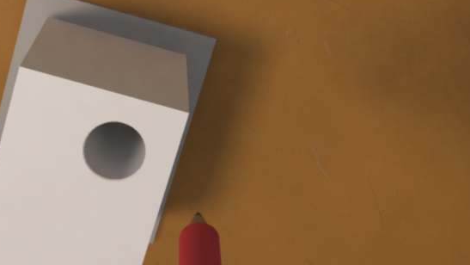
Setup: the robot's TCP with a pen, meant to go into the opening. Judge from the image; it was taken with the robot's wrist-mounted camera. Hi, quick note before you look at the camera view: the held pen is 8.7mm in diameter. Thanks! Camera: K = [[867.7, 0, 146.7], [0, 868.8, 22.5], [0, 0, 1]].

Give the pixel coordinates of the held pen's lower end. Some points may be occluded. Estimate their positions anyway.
(198, 213)
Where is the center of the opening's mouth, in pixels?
(114, 151)
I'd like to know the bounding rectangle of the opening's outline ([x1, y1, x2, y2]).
[83, 122, 145, 179]
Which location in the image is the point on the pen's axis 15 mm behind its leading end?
(199, 251)
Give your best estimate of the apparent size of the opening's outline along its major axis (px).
62 px
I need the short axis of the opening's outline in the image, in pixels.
57 px
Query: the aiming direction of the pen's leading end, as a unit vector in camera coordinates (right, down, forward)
[0.04, -0.32, 0.95]
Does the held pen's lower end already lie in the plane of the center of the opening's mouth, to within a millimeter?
No
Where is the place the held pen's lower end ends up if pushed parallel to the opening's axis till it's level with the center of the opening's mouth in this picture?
(194, 149)
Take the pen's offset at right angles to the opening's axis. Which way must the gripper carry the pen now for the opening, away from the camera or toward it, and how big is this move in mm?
Away from the camera, 1.9 mm.
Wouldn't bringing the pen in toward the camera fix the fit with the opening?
No
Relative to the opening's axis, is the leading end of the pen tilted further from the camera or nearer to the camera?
Nearer
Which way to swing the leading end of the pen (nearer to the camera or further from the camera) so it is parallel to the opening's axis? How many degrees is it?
Further, 4°
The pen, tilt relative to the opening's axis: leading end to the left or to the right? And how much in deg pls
0°
